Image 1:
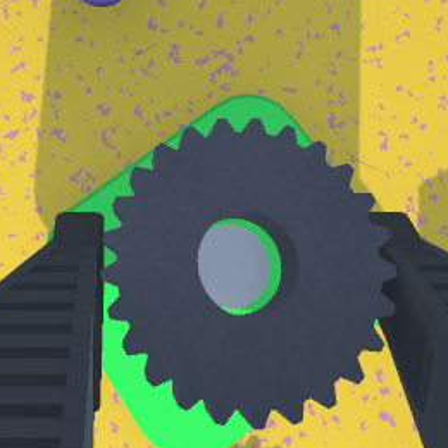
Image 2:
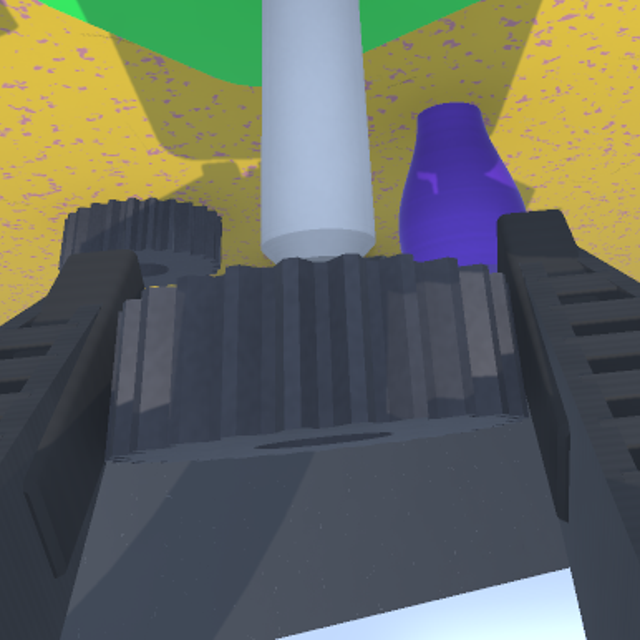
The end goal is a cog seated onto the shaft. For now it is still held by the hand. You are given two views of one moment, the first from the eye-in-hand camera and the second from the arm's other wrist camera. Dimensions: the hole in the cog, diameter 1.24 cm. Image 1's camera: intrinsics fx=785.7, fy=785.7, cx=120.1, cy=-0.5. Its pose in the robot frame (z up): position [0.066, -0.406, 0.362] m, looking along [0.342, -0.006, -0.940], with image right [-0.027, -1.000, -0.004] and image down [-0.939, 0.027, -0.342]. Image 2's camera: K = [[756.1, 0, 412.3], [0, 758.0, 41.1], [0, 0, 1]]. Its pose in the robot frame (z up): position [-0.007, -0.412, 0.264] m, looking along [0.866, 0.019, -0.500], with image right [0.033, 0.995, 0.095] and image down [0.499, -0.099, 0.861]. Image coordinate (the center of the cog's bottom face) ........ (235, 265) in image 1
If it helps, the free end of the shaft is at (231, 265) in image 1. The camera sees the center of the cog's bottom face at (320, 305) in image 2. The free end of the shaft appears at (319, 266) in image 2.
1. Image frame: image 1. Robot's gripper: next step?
It's lined up and straight, so guide it straight on.
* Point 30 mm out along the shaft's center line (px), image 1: (268, 258)
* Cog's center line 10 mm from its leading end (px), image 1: (246, 263)
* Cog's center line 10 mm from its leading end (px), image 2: (324, 422)
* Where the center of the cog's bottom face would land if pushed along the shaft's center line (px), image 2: (319, 265)
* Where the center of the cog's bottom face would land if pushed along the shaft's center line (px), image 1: (232, 266)
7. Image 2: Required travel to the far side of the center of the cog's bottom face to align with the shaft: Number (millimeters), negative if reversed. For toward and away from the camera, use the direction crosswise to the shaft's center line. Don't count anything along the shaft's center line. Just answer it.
0.1
